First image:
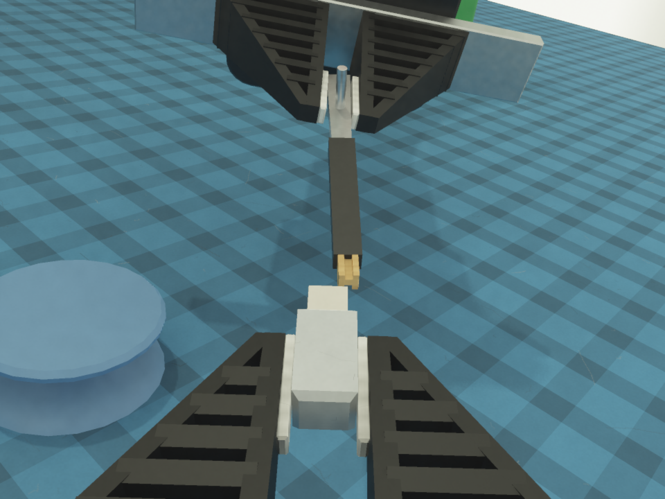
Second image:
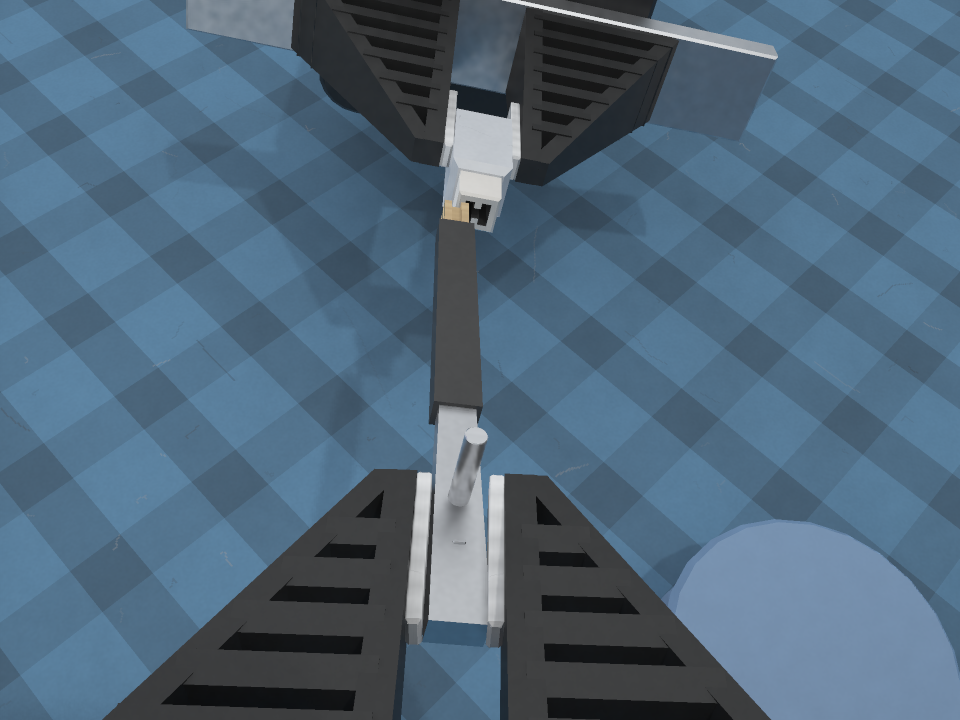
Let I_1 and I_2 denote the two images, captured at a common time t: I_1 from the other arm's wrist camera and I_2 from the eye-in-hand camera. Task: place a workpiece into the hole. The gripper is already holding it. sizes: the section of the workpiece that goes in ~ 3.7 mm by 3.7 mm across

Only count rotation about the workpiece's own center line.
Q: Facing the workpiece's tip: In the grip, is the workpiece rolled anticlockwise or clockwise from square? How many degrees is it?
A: 8.8° anticlockwise
